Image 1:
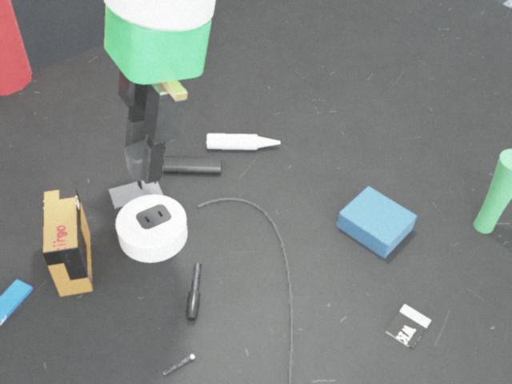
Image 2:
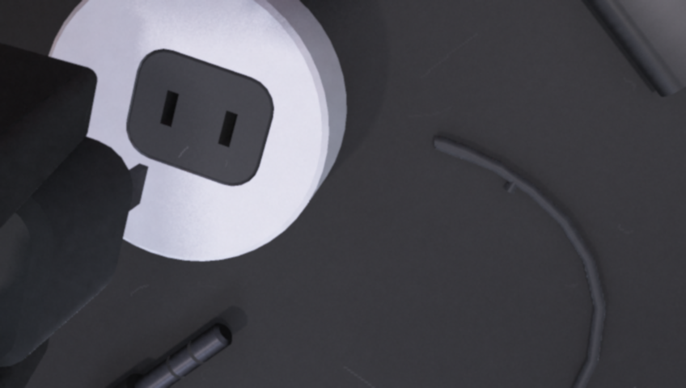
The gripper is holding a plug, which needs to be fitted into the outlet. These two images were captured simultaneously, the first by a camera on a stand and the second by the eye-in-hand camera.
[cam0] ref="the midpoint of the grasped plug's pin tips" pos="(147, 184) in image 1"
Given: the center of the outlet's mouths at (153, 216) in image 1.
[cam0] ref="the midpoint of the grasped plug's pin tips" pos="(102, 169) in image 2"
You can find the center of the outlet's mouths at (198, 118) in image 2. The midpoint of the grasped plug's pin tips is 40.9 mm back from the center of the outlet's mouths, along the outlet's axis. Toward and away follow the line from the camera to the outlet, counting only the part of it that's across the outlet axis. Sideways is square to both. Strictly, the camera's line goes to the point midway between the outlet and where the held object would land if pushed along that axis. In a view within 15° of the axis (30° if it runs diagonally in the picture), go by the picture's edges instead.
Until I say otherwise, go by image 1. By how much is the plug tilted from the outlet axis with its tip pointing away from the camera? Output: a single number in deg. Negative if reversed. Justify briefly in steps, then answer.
Tip at (147, 184)
30 mm back along its center line: (142, 158)
If it were straight, that would be at (143, 158)
The difference has a component of 0.3 px further from the camera
At about 0.87 px/mm, that's 0.3 / 0.87 = 0.3 mm
Its back end leans asin(0.3 / 30) = 1° that way, so its tip points nearer to the camera
So: -1

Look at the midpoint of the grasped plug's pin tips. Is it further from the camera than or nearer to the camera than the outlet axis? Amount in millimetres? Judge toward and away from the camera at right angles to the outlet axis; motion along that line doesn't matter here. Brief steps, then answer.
Image 1: tip at (147, 184), outlet at (153, 216)
Image 2: tip at (102, 169), outlet at (198, 118)
Let g be the gap along the axis, d the offset away from image 1's camera, and s the offset to the right in image 1
s ≈ -1.0 mm
In image 1 it looks 27.2 mm out along the axis: 0.65 g + 0.76 d = 27.2
In image 2 it looks 16.5 mm out along the axis: 0.41 g - 0.84 d - 0.35 s = 16.5
Solving: g = 41.0 mm, d = 0.8 mm
So: Further, 0.8 mm

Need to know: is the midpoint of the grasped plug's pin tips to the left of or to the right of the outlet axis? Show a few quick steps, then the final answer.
Tip at (147, 184), outlet at (153, 216)
Gap along the axis ≈ 40.9 mm
Pushed straight in, it lands at (152, 216)
Its miss has a component of 1.2 px to the left
Scale that way ≈ 1.14 px/mm
Offset = 1.2 / 1.14 = 1.1 mm
So: Left

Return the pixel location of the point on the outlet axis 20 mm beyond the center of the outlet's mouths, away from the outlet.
(151, 201)

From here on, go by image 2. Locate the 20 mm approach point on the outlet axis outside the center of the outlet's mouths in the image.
(159, 143)

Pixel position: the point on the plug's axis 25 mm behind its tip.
(10, 222)

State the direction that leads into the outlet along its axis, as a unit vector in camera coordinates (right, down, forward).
[0.18, -0.30, 0.94]

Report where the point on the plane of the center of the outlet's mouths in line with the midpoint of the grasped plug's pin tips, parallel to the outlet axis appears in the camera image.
(195, 113)

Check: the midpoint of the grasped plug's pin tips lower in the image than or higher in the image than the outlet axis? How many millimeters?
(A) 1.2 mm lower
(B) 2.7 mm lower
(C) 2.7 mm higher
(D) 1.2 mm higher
D

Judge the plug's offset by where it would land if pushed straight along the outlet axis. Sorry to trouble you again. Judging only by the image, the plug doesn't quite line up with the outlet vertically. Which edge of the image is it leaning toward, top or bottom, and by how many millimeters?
Top, 1.2 mm
